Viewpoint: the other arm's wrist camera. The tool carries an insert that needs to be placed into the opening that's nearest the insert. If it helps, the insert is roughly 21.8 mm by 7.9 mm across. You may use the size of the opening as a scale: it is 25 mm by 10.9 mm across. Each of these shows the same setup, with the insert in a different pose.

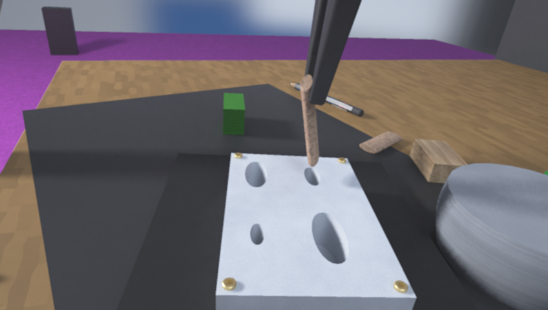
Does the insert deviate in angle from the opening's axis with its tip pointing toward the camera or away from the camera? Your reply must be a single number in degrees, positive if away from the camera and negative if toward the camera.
12
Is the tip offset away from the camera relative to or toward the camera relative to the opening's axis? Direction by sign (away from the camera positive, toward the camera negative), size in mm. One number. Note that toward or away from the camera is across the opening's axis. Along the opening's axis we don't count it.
2
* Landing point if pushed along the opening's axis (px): [310, 174]
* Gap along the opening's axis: 13 mm

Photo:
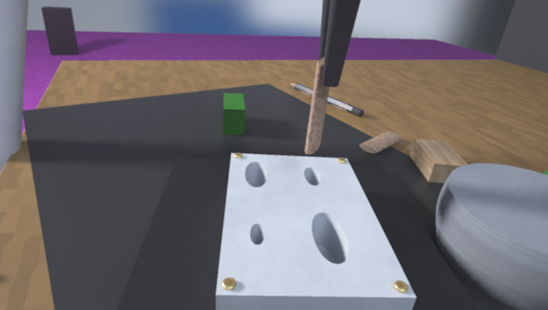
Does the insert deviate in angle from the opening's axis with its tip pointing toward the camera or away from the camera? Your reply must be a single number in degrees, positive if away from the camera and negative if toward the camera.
4
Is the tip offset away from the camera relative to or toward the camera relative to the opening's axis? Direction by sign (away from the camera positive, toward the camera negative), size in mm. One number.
-8
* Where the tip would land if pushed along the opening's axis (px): [307, 181]
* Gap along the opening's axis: 26 mm

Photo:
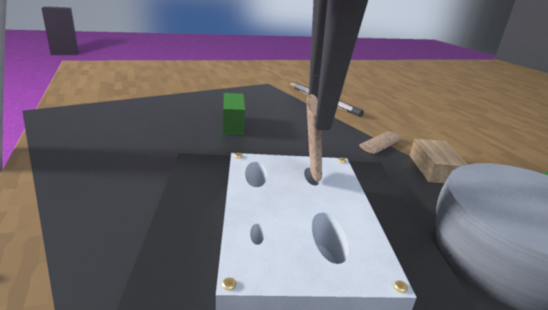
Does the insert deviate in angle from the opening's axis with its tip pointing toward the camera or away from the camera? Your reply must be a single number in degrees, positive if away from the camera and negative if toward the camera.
19
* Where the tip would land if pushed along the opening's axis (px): [315, 176]
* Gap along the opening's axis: 5 mm

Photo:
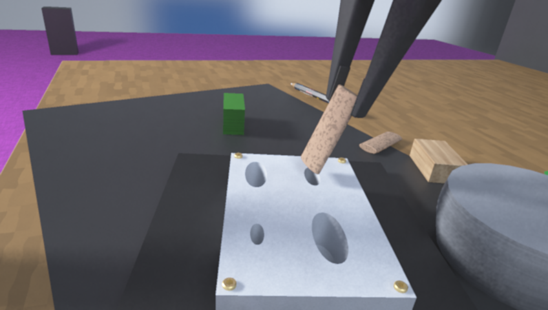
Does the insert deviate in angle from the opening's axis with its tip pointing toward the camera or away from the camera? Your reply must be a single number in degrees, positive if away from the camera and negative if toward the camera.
-6
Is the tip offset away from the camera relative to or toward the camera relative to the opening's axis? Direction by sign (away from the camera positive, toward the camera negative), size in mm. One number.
-1
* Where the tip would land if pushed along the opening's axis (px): [308, 176]
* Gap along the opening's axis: 8 mm

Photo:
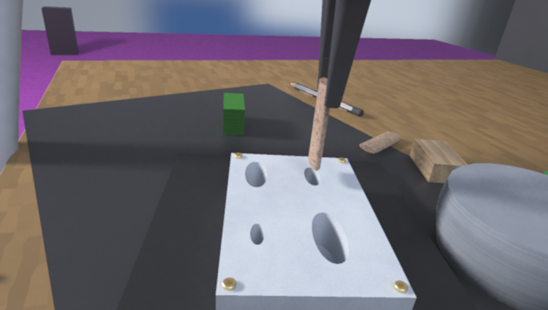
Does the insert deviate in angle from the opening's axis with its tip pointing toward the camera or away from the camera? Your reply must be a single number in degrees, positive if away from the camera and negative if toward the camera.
0
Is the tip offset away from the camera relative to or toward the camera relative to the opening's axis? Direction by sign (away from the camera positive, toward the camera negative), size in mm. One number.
0
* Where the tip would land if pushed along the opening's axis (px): [312, 176]
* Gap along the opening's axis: 10 mm

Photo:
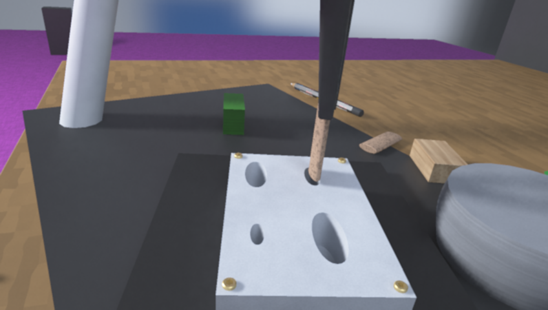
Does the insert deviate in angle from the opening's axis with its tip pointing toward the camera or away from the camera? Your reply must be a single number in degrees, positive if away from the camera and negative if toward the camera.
0
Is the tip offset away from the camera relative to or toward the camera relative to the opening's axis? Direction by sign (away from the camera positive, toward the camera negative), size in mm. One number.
0
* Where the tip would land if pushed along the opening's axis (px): [314, 176]
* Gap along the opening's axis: 2 mm

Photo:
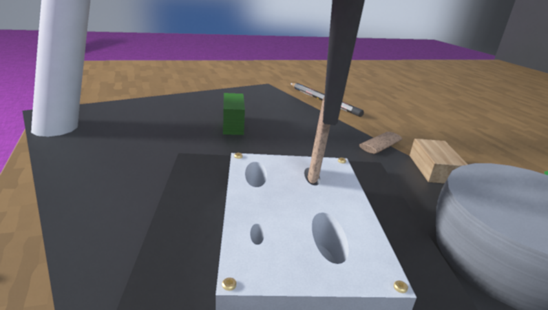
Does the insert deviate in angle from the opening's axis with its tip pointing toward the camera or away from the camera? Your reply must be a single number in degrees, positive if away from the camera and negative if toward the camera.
1
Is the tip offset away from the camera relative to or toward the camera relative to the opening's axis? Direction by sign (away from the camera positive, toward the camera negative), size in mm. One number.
0
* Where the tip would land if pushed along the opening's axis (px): [313, 176]
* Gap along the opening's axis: 0 mm

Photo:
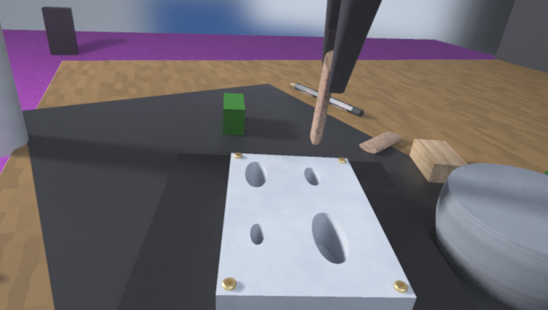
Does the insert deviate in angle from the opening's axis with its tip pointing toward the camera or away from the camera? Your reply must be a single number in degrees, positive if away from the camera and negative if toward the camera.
20
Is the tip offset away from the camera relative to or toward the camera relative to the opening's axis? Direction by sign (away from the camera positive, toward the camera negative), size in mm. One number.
4
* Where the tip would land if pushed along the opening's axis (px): [310, 173]
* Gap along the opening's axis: 31 mm
